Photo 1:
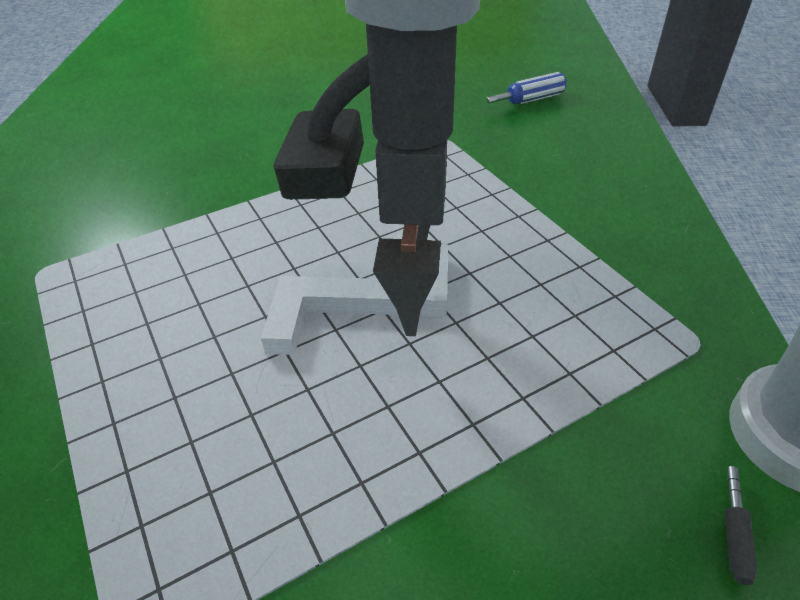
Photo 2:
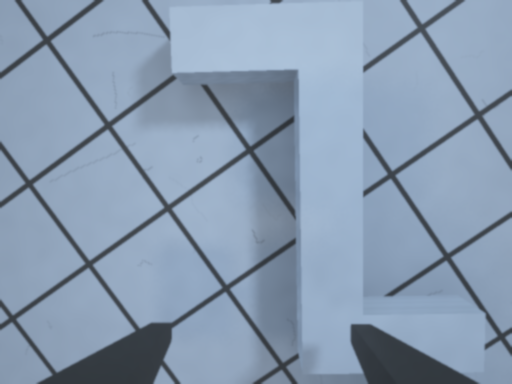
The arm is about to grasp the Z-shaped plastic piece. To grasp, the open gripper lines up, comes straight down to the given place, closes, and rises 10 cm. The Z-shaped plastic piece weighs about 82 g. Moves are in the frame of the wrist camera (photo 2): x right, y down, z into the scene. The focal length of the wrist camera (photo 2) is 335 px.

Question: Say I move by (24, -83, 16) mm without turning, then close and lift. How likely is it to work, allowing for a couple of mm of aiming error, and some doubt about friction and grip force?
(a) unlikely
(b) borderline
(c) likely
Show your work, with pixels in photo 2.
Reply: Open fingertips: (244, 97) and (401, 96)
Their height above the table: 9 mm
Way in: clear.
The fingers overlap it by 9 mm from their tips.
Width at the pads: 22 mm
Once gripped, the pads press on it head-on.
Weight: about 82 g
Center of mass: (326, 193), 37 mm horizontally from the middle of where it's gripped
The pads can hold that.
Answer: c

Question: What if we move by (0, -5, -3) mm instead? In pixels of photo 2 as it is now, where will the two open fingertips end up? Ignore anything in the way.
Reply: (169, 317) and (352, 319)

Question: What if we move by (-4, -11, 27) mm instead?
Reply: (177, 276) and (321, 277)

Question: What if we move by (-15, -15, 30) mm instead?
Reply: (154, 265) and (295, 266)

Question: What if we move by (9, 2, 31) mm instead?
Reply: (209, 304) and (350, 305)
